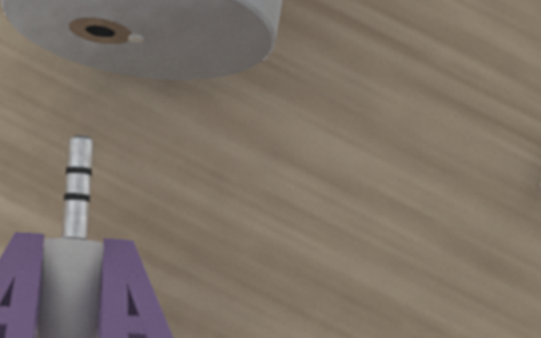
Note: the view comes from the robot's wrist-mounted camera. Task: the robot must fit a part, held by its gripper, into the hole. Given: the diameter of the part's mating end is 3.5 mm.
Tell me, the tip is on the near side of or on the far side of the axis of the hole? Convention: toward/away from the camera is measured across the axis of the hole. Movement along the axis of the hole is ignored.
Near side
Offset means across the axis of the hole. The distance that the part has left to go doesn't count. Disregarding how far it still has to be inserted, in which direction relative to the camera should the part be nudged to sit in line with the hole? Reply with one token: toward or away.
away
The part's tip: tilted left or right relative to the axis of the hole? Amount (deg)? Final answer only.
Left, 6°
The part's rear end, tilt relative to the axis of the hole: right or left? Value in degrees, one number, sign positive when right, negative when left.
6
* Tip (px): (81, 137)
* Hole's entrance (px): (100, 31)
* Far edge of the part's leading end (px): (80, 139)
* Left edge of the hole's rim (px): (85, 28)
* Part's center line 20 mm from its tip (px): (70, 287)
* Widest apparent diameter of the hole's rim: 31 px
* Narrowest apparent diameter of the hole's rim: 12 px
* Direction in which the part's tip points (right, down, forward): [0.07, -1.00, 0.04]
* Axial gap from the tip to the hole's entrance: 15.1 mm
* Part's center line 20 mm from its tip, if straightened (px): (55, 285)
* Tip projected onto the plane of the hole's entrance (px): (100, 28)
